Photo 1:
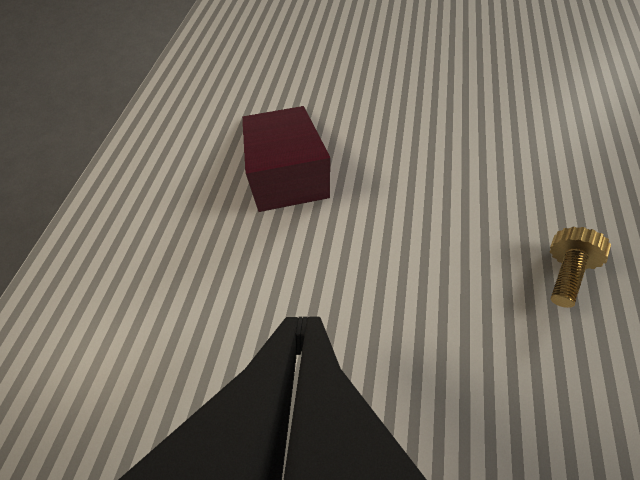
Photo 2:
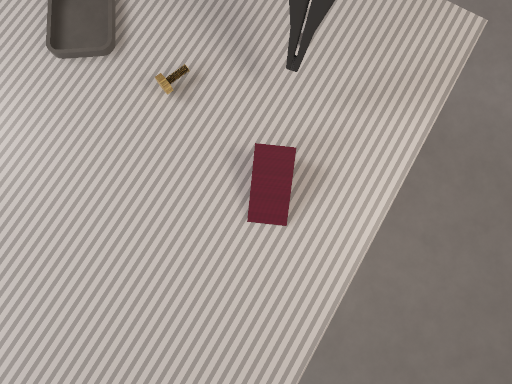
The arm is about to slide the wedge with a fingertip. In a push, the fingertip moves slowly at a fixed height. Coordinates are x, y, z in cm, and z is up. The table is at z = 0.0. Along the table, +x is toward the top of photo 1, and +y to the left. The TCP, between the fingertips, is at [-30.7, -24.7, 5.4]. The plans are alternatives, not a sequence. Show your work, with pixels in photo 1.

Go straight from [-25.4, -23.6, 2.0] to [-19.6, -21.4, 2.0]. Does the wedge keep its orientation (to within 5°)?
Center of mass: [284, 156]
Path: [290, 252] to [262, 175]
Looking along the push, its line passes 2.0 cm left of the center of mass.
Pushing on the left turns it clockwise.
Answer: No.

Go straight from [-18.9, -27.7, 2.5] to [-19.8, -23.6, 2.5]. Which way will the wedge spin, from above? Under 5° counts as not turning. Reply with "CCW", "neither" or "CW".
Center of mass: [284, 156]
Path: [353, 162] to [293, 173]
Looking along the push, its line passes 2.6 cm left of the center of mass.
Pushing on the left turns it clockwise.
Answer: CW

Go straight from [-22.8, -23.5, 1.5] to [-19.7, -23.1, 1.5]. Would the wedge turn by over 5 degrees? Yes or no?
Center of mass: [284, 156]
Path: [292, 220] to [287, 181]
The line of the push goes through the center of mass.
That leaves almost no lever to turn it.
Answer: No

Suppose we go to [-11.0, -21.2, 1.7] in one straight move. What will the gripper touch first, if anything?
Path of the gripper's tip: [303, 325] to [268, 94]
Height above the table: 5.4 cm to 1.7 cm
After 9.9 cm, a finger hits the wedge at [268, 172].
Answer: The wedge

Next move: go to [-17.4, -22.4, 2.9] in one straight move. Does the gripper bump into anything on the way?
Path of the gripper's tip: [303, 325] to [276, 142]
Height above the table: 5.4 cm to 2.9 cm
After 9.8 cm, a finger hits the wedge at [269, 172].
Answer: Yes.

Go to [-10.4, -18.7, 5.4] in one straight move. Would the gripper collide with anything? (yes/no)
Path of the gripper's tip: [303, 325] to [227, 46]
Height above the table: 5.4 cm to 5.4 cm
Nothing is in the way.
Answer: no
